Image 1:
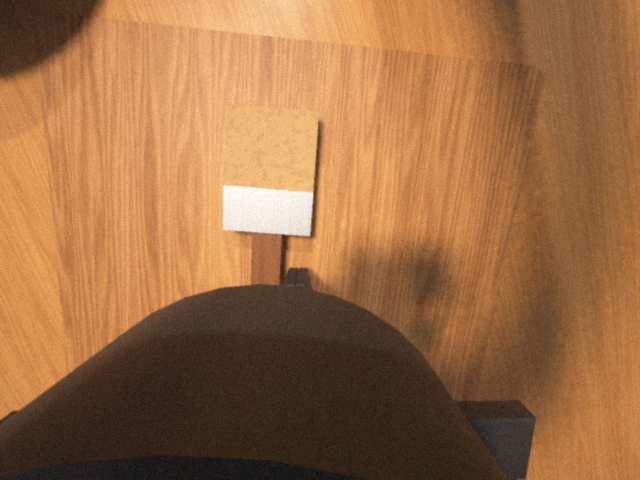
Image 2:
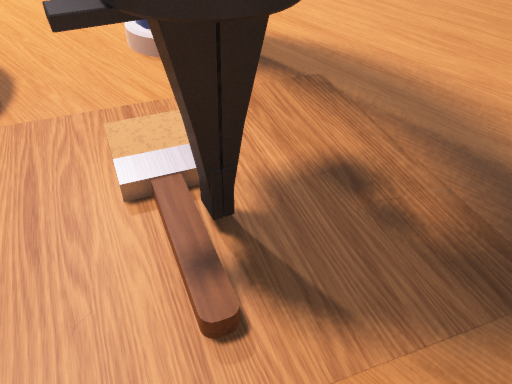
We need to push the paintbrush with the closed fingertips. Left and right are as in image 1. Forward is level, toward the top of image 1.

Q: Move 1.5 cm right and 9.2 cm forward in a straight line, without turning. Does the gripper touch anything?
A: Yes
